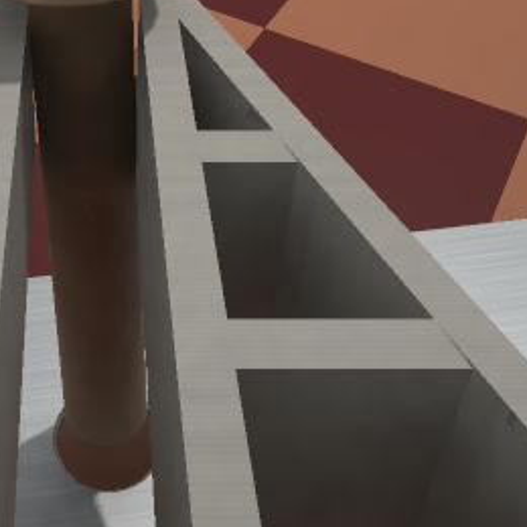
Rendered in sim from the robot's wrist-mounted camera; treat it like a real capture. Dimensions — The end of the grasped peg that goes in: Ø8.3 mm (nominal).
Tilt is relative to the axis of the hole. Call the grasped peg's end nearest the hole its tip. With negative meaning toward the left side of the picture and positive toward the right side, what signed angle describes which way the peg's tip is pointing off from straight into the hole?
+2°
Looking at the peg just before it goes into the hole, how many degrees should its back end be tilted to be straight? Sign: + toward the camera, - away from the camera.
+6°
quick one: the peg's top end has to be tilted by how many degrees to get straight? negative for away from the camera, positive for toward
+6°
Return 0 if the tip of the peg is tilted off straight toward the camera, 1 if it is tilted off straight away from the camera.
0
